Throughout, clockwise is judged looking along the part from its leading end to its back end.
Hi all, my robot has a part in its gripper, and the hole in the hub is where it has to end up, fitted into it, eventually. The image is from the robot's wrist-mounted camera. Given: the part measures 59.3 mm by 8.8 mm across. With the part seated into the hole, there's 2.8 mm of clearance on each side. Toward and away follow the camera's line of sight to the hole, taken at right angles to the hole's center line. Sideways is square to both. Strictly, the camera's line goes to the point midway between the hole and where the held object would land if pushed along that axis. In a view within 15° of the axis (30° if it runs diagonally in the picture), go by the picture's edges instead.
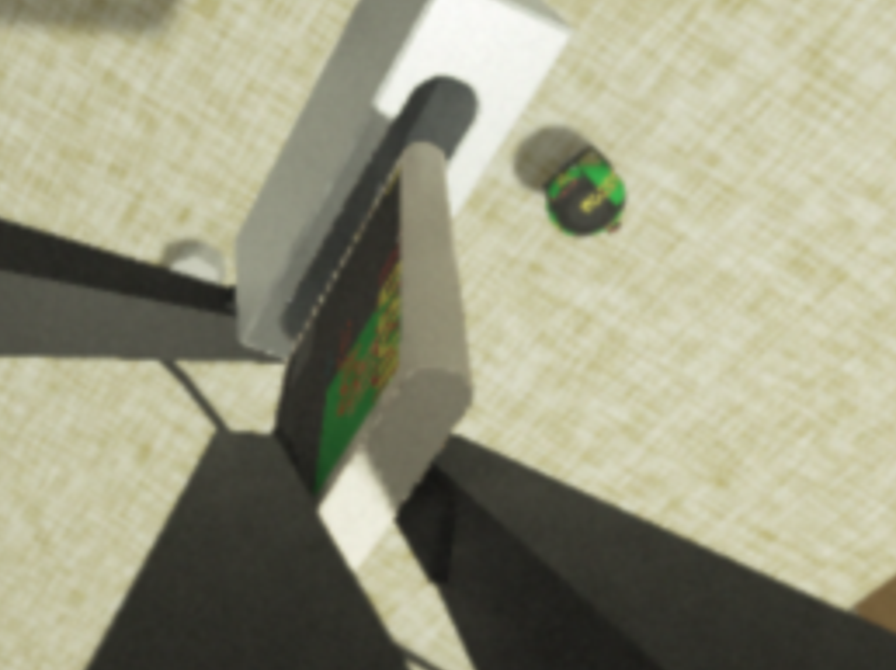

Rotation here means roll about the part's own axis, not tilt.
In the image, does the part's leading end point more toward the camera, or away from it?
away
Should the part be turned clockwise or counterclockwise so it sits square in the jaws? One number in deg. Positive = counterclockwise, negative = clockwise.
-21
